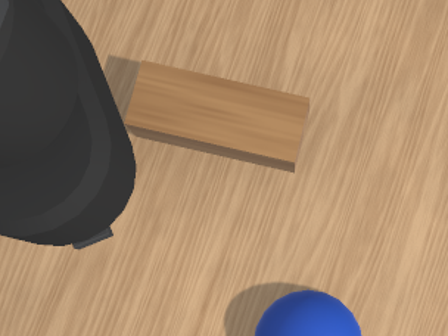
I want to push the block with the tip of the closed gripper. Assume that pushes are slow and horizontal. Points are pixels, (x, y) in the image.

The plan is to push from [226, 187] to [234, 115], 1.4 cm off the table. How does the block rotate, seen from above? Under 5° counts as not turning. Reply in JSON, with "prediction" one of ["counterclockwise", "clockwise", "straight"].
{"prediction": "counterclockwise"}
